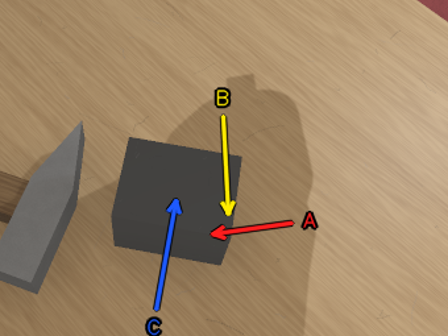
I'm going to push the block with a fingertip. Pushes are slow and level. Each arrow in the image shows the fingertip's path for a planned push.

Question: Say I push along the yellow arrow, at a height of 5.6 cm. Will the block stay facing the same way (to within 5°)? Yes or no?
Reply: No
